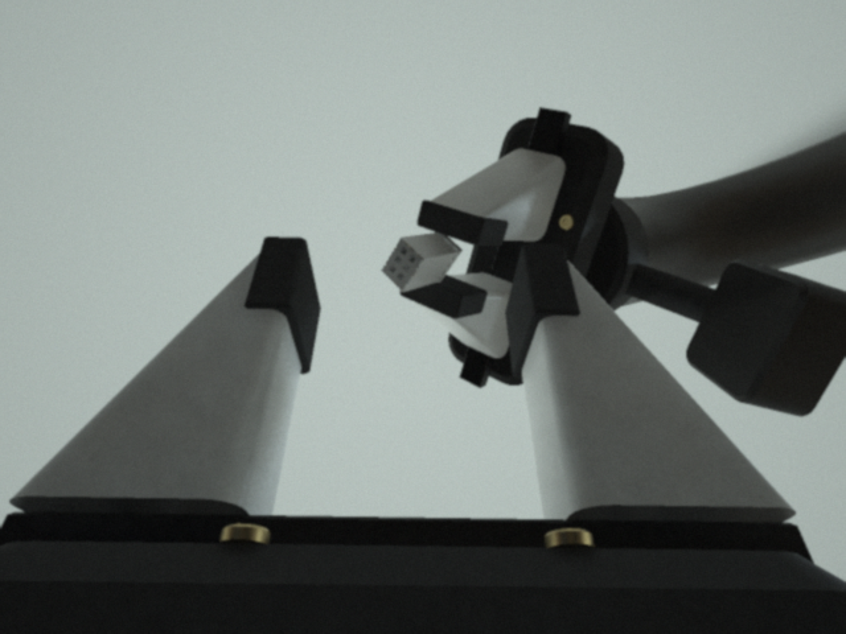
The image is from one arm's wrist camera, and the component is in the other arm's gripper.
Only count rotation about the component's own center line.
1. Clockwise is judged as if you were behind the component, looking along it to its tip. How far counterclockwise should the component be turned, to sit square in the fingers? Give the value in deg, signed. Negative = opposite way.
-23
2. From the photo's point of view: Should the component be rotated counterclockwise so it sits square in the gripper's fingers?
yes
